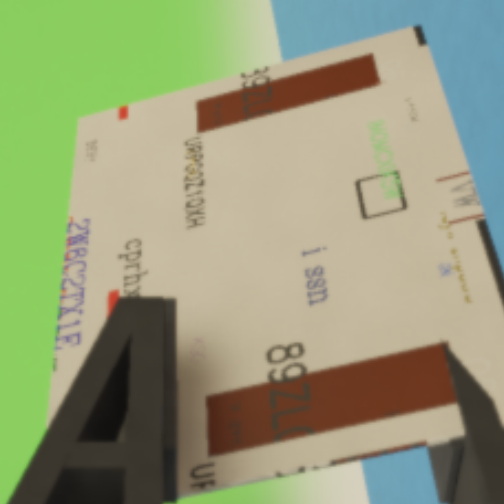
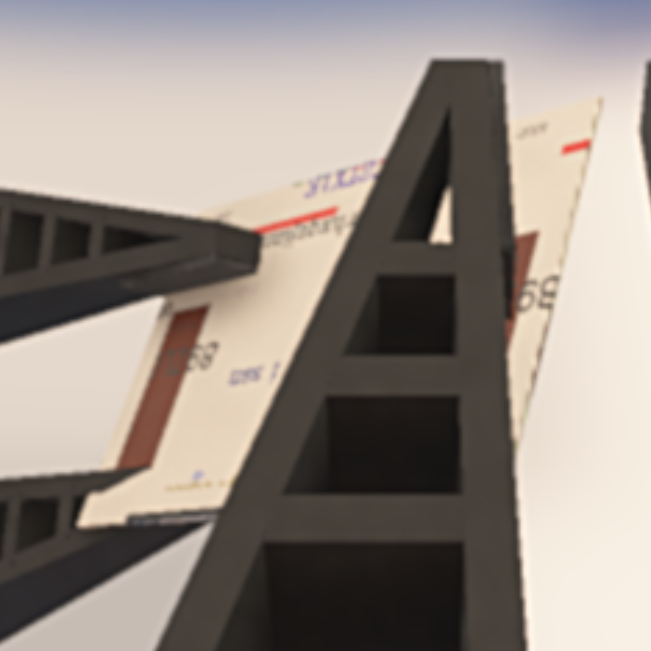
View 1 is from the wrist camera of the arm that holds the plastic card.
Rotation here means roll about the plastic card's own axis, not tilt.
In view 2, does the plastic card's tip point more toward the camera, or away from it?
Toward

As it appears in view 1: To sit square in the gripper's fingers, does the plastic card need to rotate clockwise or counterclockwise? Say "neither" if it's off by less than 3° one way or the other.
Clockwise

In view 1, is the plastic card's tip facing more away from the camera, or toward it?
Away

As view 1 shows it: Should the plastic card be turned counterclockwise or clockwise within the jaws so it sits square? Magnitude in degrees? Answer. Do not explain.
17° clockwise

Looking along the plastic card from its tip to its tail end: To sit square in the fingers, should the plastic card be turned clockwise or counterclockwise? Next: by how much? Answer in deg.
17° counterclockwise
